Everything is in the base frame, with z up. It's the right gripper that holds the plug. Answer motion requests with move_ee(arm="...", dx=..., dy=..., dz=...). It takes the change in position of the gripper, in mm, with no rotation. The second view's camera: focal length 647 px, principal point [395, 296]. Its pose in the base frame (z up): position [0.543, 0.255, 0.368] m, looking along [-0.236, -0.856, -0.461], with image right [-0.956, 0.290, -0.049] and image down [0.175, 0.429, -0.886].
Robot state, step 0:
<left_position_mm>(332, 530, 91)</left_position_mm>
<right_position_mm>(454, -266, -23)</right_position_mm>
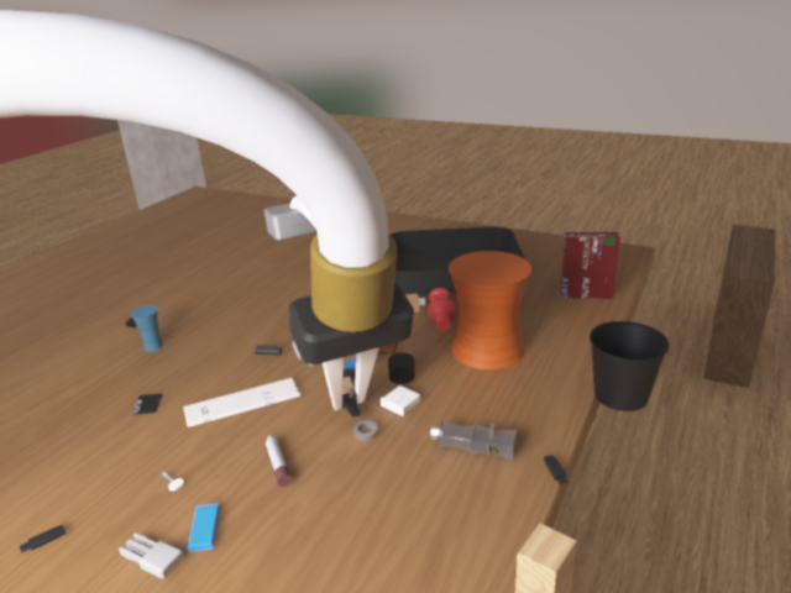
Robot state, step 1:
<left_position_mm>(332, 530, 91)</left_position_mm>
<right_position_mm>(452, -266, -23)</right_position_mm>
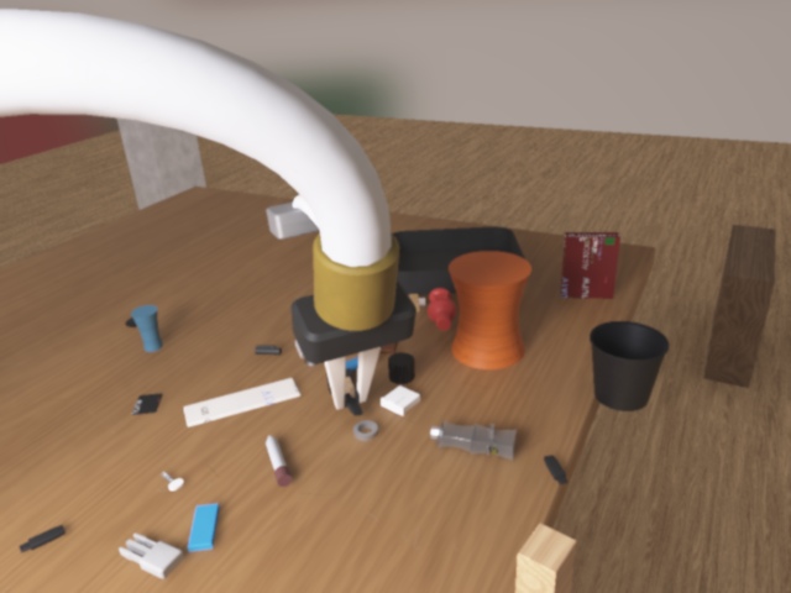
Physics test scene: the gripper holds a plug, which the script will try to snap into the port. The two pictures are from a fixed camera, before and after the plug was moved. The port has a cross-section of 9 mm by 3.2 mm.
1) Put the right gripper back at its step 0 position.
move_ee(arm="right", dx=2, dy=0, dz=0)
